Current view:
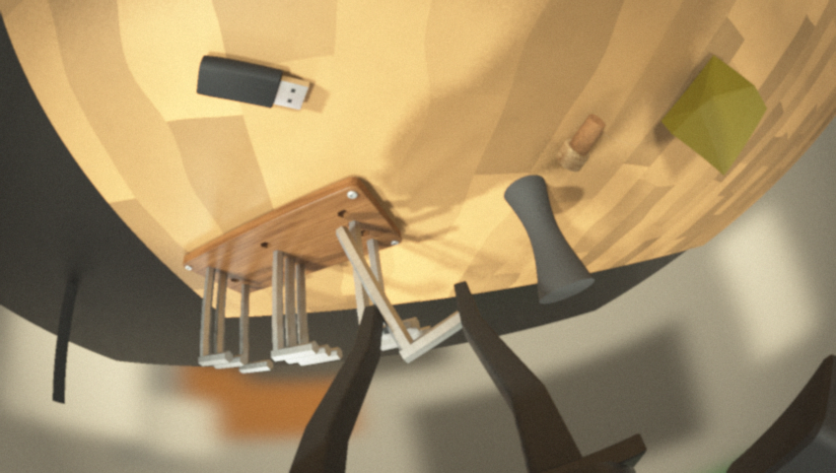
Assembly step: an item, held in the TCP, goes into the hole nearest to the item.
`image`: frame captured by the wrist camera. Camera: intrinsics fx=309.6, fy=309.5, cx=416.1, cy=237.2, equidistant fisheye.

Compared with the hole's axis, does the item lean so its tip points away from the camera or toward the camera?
away

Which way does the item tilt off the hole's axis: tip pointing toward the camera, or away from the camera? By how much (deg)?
away, 8.6°

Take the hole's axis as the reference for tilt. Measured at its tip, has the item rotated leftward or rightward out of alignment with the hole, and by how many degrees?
Leftward, 18.8°

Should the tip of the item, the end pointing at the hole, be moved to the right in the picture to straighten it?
Yes

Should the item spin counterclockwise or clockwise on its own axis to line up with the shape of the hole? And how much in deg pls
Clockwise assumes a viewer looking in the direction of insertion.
Hard to tell from this view: somewhere between 14.0° clockwise and 16.0° counterclockwise. I'd look again from closer, or from another side.
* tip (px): (341,230)
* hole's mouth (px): (343,213)
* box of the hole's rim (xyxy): [337, 209, 350, 217]
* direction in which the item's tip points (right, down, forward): [-0.51, -0.70, 0.50]
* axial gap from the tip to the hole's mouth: 10 mm
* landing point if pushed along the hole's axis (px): (340,215)
